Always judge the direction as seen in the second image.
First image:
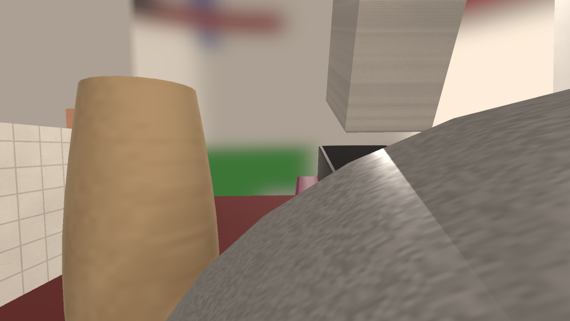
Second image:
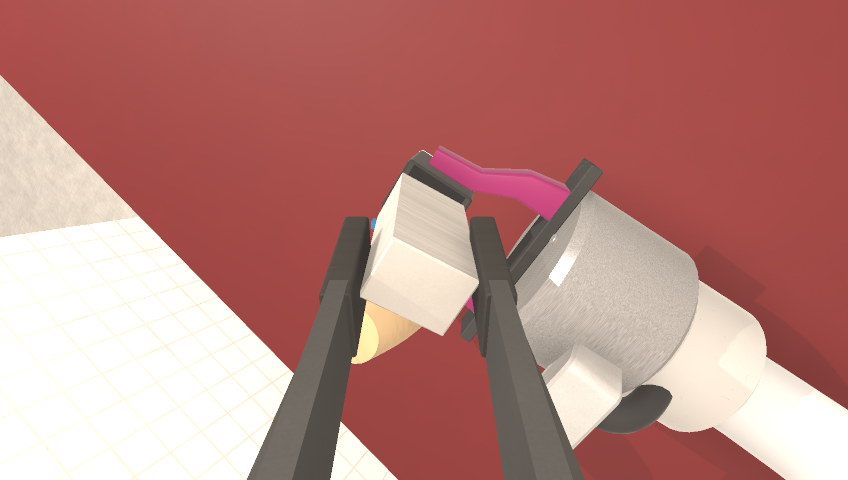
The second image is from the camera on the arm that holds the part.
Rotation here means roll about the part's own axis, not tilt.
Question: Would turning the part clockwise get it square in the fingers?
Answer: no
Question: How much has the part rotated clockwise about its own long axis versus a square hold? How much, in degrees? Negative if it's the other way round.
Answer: +30
